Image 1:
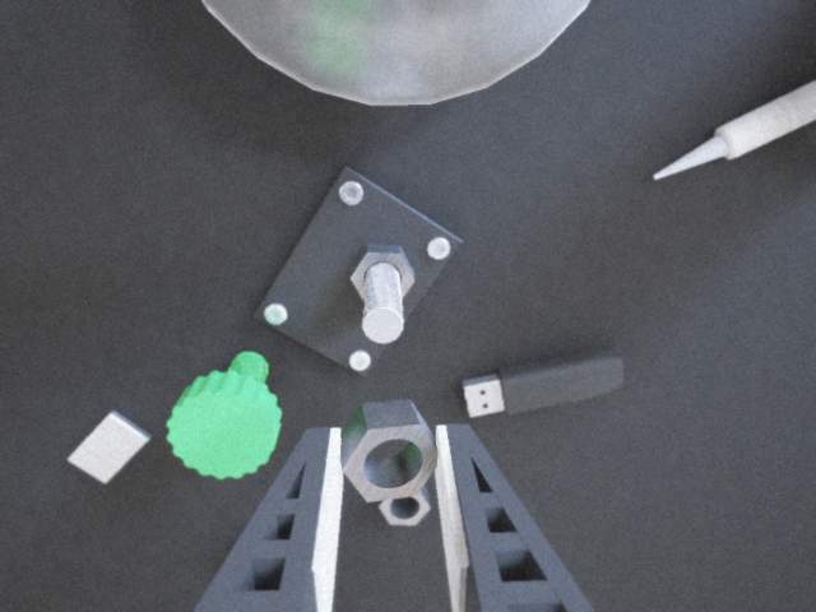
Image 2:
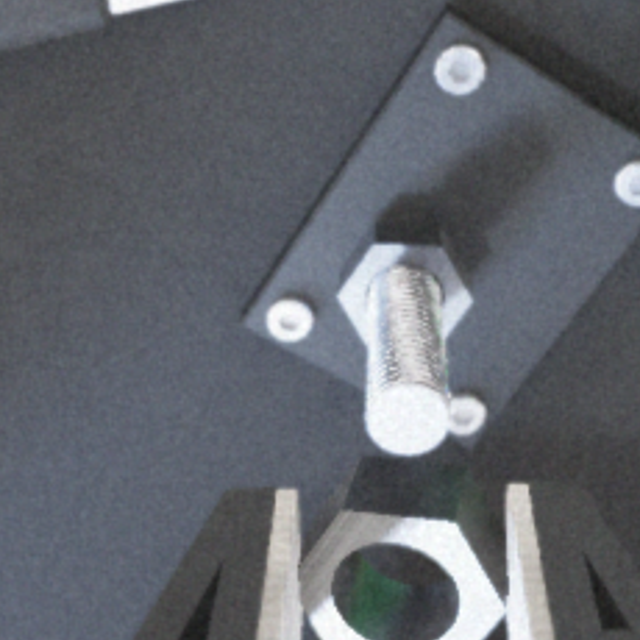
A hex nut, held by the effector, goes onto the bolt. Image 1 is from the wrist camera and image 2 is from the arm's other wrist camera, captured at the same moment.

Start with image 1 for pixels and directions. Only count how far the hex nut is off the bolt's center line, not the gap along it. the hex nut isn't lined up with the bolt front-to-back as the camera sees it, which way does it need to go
forward, toward the camera

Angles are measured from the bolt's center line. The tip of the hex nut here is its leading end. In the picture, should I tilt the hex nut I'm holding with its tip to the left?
No

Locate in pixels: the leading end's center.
(384, 435)

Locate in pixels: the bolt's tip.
(383, 325)

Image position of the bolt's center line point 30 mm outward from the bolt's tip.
(383, 392)

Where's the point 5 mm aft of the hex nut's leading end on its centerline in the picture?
(389, 451)

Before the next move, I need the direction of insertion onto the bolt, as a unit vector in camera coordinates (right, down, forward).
[-0.04, -0.39, 0.92]

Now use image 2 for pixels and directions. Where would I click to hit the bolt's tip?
(408, 420)

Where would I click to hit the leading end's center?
(412, 535)

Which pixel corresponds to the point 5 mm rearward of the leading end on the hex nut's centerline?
(402, 570)

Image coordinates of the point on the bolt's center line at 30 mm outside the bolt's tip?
(413, 593)

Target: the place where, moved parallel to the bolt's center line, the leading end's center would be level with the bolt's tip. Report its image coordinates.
(407, 357)

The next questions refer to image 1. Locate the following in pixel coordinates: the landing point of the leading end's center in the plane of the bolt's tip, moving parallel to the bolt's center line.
(383, 356)
